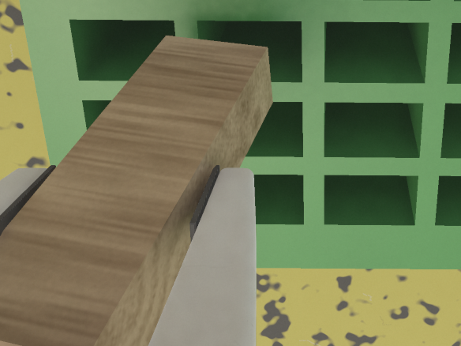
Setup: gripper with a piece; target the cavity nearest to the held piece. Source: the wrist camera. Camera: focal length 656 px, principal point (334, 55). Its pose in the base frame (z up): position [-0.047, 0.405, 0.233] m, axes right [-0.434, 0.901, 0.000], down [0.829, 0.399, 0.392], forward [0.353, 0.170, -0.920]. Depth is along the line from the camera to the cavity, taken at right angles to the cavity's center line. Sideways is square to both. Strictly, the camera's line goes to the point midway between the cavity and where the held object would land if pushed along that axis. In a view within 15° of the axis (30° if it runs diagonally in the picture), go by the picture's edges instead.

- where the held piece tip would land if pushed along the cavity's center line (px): (228, 50)
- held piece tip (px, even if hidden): (221, 66)
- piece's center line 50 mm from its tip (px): (103, 246)
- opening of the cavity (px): (250, 52)
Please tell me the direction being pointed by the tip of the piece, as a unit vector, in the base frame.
[-0.27, 0.13, -0.95]
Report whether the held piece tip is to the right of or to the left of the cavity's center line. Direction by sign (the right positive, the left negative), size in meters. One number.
-0.0050
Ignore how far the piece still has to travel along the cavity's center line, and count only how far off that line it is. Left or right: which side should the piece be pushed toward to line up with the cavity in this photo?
right
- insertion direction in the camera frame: [0.00, -0.39, 0.92]
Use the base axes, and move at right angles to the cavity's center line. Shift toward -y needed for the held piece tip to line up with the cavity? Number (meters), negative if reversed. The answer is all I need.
-0.0049
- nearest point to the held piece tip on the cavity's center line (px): (245, 68)
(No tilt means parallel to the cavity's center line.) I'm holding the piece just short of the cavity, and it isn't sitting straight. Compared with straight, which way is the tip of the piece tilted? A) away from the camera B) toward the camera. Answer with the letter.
B
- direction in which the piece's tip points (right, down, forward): [0.23, -0.55, 0.80]
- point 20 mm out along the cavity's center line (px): (239, 90)
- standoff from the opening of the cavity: 0.0093 m
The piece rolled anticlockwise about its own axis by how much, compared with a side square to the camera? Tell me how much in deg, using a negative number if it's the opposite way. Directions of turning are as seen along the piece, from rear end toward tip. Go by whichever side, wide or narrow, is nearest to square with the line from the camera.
33.0
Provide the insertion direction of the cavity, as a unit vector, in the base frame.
[0.00, 0.00, -1.00]
